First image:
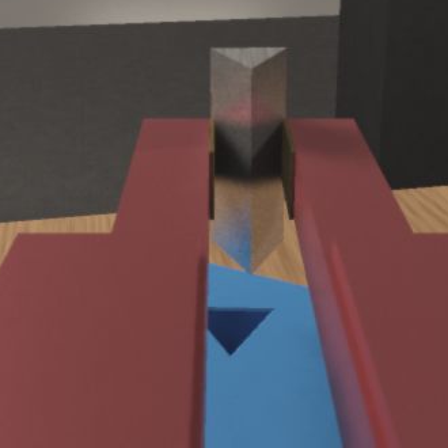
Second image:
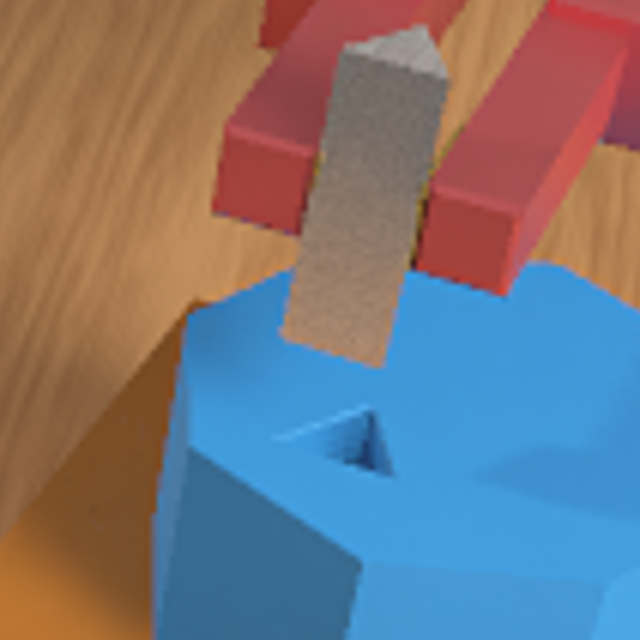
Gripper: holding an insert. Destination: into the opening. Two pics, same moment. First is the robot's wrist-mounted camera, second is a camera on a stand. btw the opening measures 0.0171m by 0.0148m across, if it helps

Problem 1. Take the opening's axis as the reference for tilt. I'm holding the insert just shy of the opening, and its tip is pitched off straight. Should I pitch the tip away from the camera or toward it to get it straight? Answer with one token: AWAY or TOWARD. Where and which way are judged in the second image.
AWAY
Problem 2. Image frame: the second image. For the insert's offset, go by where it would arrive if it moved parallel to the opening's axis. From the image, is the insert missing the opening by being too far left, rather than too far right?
Yes
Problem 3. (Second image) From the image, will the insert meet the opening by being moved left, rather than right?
No
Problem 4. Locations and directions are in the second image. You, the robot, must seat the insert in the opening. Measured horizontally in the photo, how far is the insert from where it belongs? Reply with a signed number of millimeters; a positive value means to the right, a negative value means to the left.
-4 mm
